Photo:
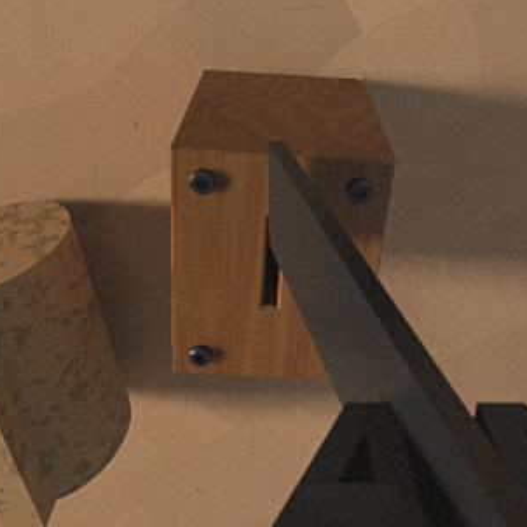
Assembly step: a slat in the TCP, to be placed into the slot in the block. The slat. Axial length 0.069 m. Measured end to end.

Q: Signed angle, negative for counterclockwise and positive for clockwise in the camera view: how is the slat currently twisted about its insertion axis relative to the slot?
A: -3.8°

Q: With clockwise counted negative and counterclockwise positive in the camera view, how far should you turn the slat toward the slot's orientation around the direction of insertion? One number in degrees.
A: -3.8°

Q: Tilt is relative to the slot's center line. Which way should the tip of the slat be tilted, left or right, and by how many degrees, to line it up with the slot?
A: Right, 17.1 degrees

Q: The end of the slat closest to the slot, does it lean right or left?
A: It leans left.

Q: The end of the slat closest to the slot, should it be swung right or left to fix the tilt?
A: It should be swung right.

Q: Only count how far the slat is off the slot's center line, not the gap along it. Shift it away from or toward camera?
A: Away

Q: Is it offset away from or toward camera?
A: Toward
